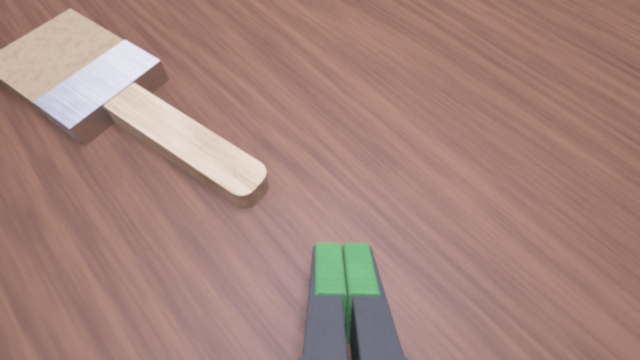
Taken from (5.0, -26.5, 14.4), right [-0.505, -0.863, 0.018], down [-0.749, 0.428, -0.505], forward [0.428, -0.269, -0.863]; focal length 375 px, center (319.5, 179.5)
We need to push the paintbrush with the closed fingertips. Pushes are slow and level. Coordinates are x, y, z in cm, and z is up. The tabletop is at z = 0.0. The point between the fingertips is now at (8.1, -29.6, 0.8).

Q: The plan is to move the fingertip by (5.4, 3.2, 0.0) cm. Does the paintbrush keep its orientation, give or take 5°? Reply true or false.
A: true

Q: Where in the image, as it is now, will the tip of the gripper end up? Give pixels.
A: (204, 193)

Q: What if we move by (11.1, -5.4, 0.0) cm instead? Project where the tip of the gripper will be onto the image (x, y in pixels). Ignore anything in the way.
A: (317, 41)
